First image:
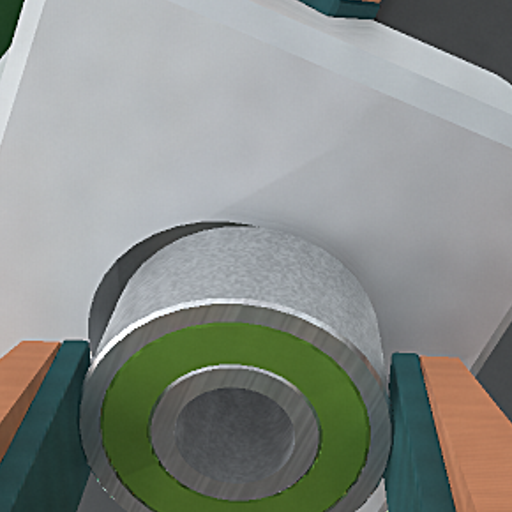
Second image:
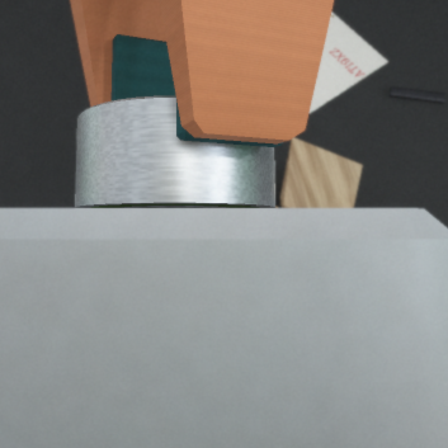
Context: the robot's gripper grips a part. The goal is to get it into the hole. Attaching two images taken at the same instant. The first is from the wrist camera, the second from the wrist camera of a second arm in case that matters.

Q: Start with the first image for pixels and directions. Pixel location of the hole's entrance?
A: x=222, y=342

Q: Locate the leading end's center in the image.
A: x=245, y=345

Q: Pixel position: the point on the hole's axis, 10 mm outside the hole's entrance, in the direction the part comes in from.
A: x=209, y=417

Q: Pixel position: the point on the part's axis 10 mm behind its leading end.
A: x=236, y=423

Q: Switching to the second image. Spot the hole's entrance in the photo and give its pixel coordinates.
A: x=187, y=217

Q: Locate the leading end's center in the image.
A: x=175, y=208

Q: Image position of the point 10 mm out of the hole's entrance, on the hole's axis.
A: x=187, y=138

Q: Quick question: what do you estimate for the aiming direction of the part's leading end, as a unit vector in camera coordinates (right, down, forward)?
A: [0.00, 0.99, -0.14]

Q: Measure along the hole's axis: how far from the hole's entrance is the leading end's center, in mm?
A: 1.2 mm

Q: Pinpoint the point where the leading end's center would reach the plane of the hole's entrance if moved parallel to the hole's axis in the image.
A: x=175, y=218

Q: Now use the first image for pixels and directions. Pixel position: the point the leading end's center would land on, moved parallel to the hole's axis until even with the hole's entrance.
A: x=246, y=337

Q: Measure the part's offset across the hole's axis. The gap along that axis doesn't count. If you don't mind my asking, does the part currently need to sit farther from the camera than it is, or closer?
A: farther

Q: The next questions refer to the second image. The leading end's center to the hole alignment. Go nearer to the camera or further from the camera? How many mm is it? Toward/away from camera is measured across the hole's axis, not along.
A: 1.9 mm nearer
